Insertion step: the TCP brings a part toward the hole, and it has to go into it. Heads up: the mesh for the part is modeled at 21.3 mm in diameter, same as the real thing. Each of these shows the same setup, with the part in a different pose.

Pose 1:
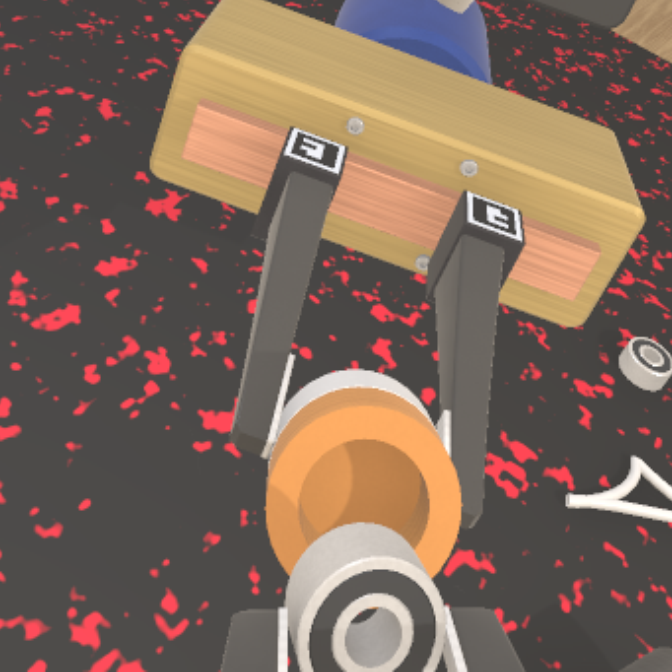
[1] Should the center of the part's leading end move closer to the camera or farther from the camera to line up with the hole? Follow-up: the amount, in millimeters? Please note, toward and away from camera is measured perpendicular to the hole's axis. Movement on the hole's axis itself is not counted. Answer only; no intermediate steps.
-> Closer, 5.7 mm
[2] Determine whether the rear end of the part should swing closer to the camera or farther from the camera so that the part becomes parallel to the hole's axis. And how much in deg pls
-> Closer, 4°
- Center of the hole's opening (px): (364, 506)
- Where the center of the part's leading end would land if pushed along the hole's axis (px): (348, 546)

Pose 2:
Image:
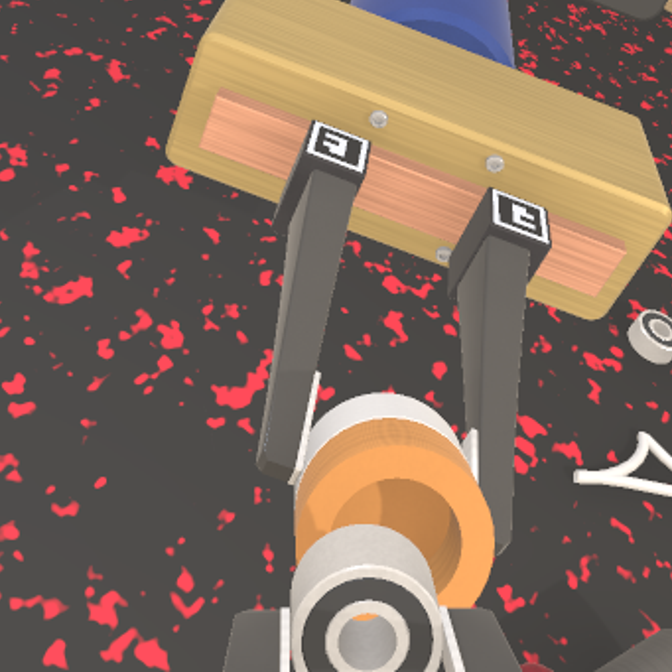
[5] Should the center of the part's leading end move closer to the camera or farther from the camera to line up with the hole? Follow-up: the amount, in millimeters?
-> Farther, 1.4 mm
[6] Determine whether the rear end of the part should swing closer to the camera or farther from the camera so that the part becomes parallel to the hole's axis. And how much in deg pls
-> Closer, 2°
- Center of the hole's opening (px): (395, 545)
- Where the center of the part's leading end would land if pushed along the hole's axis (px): (355, 544)

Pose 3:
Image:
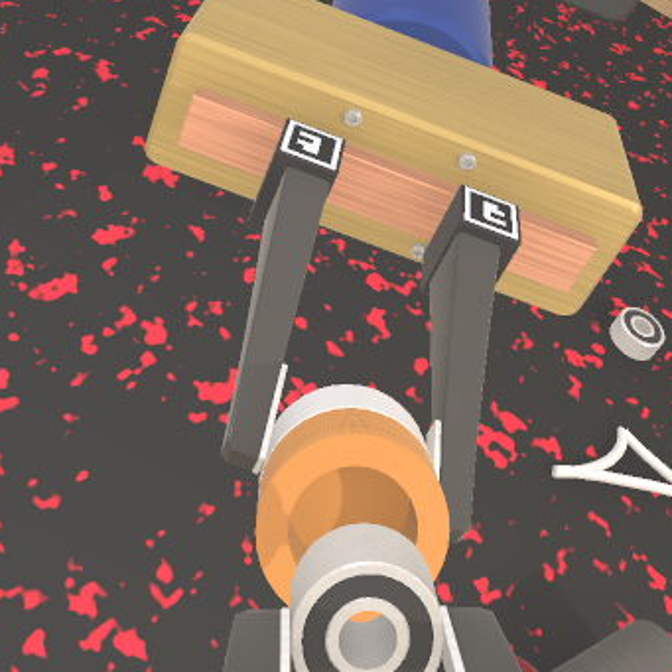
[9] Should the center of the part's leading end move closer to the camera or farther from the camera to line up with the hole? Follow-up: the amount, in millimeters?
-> 0.0 mm
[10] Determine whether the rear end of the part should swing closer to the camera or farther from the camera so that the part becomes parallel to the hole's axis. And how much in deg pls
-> 0°
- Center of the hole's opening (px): (353, 531)
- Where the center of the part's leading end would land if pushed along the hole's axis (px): (353, 531)

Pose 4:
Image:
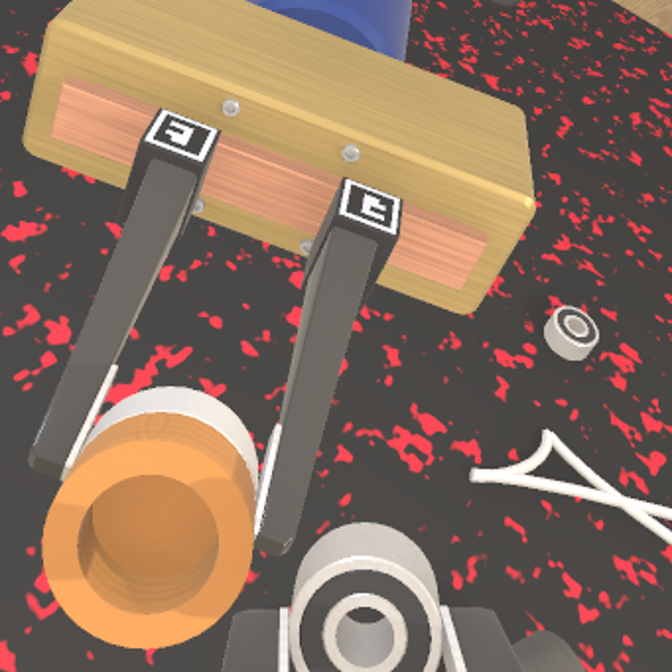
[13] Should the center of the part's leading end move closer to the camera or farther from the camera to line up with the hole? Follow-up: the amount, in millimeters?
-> Closer, 1.0 mm
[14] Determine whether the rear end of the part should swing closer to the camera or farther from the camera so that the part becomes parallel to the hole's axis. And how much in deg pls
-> Farther, 3°
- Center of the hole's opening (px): (148, 544)
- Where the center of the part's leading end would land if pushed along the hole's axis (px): (360, 559)
